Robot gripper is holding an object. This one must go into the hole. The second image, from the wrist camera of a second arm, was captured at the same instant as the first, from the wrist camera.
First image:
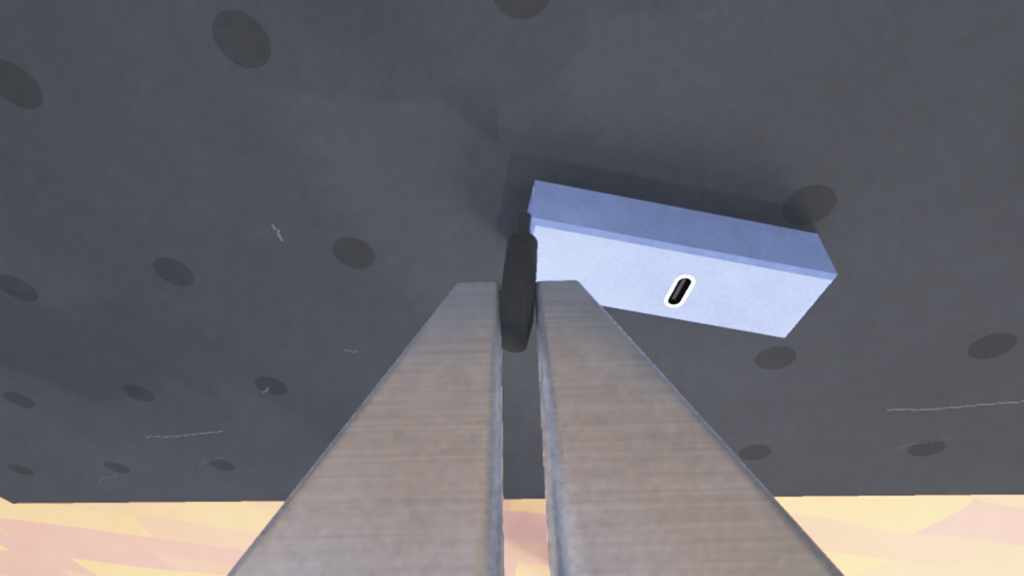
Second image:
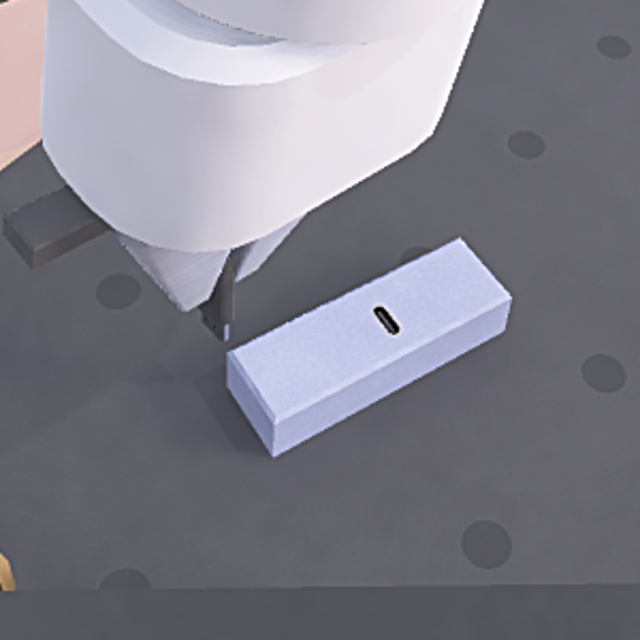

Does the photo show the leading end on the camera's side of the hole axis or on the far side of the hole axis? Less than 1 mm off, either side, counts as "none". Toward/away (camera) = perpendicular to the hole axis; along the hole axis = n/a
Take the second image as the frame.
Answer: camera's side
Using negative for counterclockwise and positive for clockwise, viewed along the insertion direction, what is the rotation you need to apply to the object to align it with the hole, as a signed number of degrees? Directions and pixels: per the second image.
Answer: +10°
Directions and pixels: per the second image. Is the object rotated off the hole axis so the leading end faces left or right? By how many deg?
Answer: 0°
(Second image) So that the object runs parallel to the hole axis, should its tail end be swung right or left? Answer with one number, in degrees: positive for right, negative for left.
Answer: 0
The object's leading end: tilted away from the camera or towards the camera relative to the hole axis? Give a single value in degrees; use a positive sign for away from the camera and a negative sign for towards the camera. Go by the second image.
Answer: 0
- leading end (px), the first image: [524, 228]
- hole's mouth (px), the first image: [679, 291]
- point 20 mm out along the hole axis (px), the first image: [693, 363]
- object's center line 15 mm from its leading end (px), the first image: [519, 283]
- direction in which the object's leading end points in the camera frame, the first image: [0.08, -0.70, 0.71]
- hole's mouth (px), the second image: [386, 320]
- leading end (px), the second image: [215, 329]
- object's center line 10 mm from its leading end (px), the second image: [214, 302]
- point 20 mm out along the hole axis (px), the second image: [393, 267]
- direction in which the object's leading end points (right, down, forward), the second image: [-0.08, 0.74, 0.66]
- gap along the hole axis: 6.1 mm
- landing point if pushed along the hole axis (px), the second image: [215, 344]
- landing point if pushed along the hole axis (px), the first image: [526, 209]
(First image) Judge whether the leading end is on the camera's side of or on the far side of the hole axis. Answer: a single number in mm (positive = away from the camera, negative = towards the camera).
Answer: -26.1
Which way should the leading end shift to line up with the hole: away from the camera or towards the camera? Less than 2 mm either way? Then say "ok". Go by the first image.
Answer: away
